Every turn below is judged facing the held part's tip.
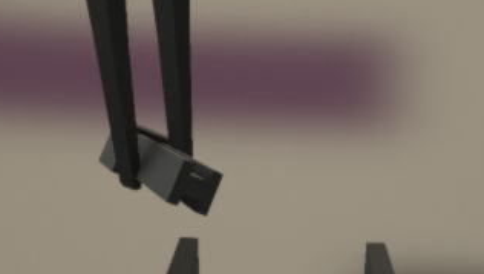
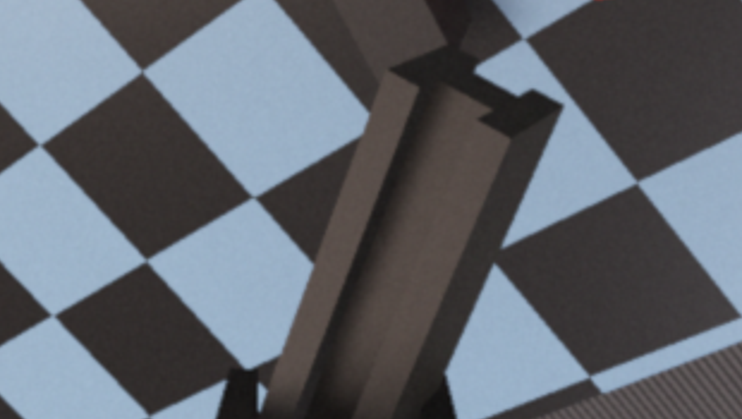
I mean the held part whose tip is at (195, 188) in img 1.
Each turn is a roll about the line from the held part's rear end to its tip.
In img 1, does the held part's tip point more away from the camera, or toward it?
toward

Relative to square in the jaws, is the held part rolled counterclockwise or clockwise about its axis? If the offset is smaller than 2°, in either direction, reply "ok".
clockwise

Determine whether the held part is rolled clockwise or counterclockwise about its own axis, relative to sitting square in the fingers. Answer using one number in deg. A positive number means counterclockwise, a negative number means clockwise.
-32

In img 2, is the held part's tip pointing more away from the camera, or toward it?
toward
